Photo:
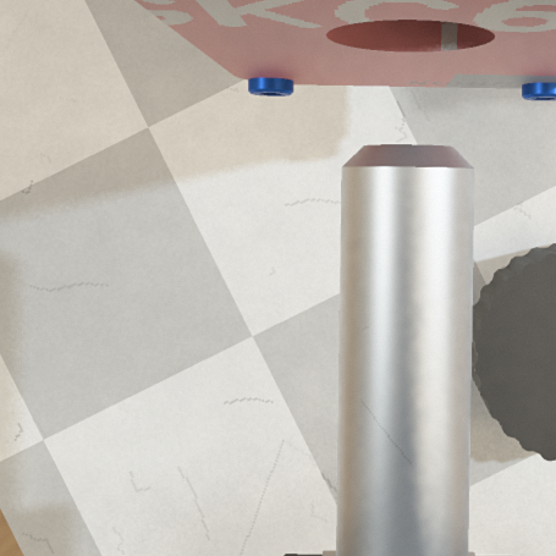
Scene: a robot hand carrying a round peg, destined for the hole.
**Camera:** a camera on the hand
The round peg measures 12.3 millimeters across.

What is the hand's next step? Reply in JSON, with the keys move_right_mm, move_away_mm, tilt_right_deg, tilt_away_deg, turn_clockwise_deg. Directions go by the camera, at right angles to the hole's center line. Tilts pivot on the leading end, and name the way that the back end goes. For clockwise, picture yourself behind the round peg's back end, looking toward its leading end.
{"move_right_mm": 0.0, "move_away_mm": -1.0, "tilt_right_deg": 0, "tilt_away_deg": 0, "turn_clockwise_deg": 0}
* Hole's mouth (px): (410, 37)
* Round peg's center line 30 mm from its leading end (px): (403, 468)
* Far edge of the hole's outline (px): (410, 52)
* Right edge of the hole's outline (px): (494, 38)
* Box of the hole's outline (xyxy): [326, 19, 495, 52]
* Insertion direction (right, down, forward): [0.02, -1.00, -0.01]
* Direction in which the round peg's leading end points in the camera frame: [0.01, -1.00, -0.01]

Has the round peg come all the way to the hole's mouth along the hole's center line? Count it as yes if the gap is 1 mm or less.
No
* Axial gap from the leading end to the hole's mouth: 9.9 mm
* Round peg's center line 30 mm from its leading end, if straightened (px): (403, 468)
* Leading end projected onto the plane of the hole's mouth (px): (409, 39)
